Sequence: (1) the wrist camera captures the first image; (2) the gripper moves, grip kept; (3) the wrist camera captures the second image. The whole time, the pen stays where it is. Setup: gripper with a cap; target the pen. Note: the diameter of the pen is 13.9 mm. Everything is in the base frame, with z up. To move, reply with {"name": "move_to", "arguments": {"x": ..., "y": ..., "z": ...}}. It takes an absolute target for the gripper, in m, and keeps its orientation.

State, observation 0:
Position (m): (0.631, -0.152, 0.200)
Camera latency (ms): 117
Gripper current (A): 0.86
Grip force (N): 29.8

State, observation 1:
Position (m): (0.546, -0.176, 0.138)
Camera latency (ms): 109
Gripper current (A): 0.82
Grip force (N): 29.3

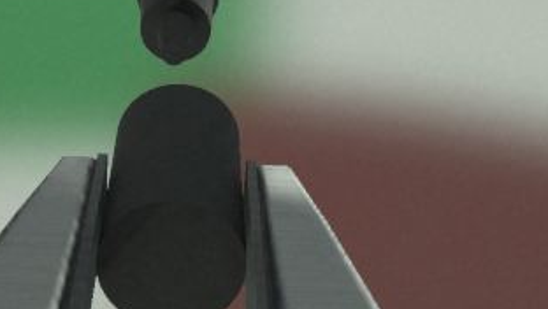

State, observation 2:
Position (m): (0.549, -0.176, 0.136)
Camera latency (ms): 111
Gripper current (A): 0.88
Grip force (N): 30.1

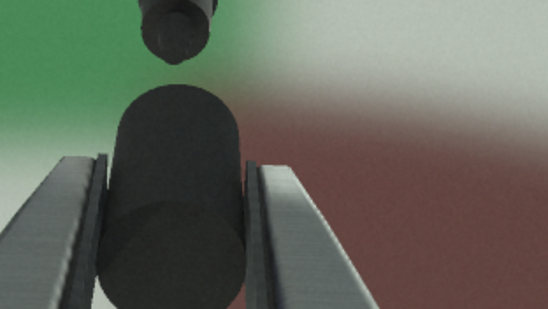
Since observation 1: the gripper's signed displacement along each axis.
(0.003, 0.000, -0.002)
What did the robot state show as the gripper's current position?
(0.549, -0.176, 0.136)
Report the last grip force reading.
30.1 N
